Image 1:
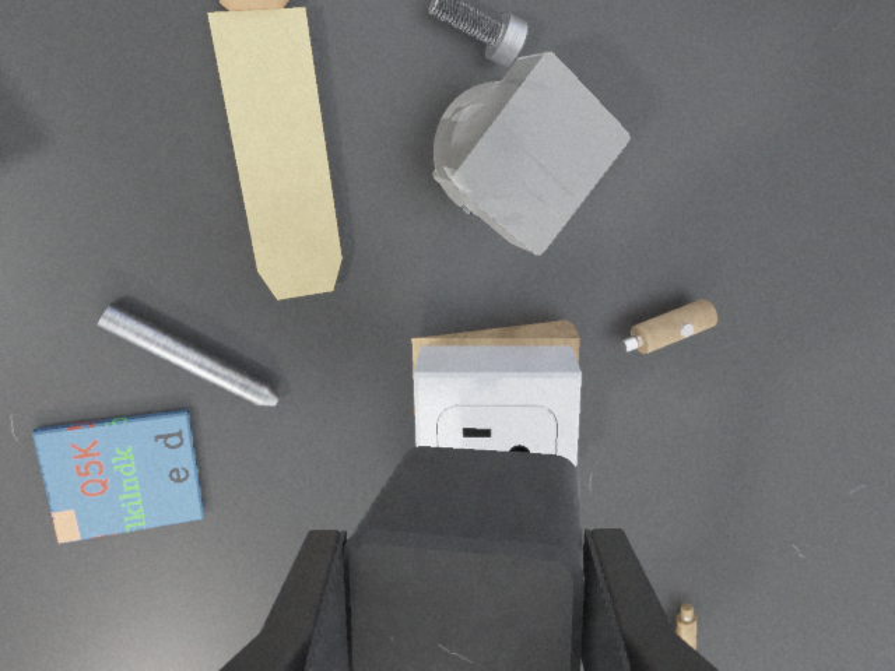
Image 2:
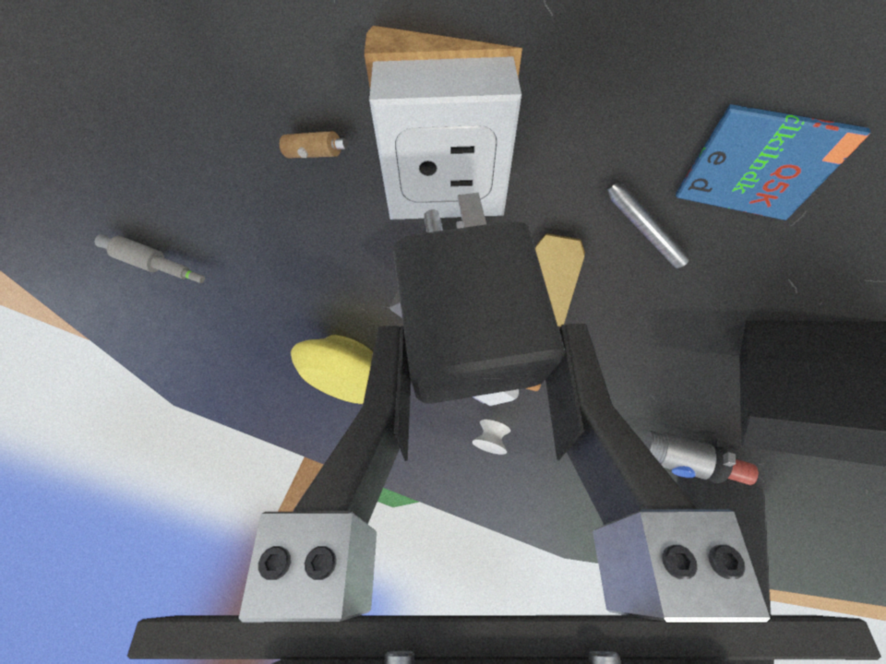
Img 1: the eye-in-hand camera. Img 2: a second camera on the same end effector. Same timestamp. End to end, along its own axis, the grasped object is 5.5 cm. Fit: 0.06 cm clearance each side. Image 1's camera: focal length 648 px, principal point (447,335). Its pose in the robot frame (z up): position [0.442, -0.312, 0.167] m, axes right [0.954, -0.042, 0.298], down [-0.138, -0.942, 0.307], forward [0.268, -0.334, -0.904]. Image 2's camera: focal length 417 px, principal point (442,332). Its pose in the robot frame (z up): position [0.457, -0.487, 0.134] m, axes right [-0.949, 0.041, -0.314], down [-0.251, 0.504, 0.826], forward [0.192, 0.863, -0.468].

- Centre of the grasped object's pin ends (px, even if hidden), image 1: (495,481)
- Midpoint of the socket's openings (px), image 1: (496,454)
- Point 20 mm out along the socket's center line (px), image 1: (498,497)
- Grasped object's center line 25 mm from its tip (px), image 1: (482,533)
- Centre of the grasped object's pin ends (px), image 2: (450,210)
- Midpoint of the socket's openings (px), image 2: (446,167)
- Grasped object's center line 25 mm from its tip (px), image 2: (465,281)
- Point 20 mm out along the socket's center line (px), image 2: (448,212)
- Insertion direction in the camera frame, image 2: [-0.03, -0.87, 0.50]
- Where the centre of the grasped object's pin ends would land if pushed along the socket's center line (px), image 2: (448,173)
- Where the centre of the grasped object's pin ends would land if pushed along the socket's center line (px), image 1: (494,446)
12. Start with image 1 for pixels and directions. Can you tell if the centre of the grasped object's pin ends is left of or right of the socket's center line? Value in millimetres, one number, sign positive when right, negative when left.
-0.5
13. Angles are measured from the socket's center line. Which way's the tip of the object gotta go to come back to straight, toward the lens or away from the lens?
Toward
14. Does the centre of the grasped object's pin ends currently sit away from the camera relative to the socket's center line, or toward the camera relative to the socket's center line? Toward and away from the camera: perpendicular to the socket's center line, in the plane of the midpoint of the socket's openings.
Toward
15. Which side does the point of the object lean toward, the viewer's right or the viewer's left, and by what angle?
The viewer's right, 7°
